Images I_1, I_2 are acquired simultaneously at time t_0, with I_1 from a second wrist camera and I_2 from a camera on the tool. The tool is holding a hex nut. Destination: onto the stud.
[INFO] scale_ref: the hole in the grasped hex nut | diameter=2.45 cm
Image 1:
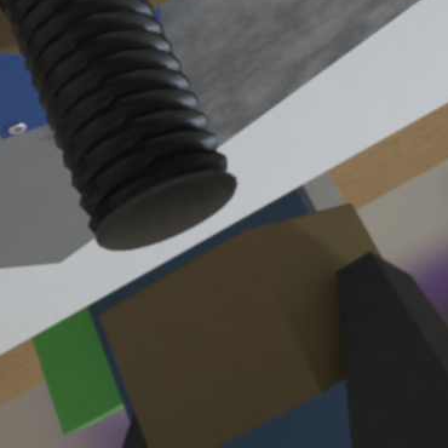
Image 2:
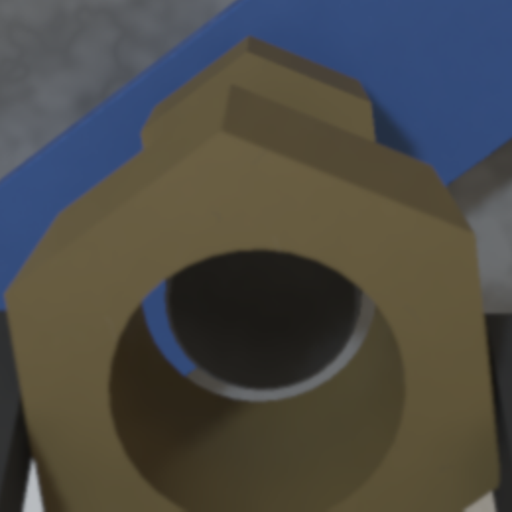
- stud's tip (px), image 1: (171, 217)
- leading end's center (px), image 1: (227, 272)
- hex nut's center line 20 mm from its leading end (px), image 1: (285, 397)
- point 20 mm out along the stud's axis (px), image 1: (225, 339)
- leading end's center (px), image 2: (259, 290)
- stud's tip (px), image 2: (262, 301)
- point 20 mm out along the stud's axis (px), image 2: (261, 389)
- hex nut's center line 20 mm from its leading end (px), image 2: (257, 388)
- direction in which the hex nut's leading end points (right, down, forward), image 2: [-0.02, -0.14, 0.99]
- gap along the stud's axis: 11 mm
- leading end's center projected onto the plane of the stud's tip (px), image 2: (260, 252)
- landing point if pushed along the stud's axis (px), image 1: (199, 212)
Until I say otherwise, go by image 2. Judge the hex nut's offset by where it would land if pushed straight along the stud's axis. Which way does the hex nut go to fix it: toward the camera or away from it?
Away from the camera, 6 mm.
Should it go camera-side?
No.
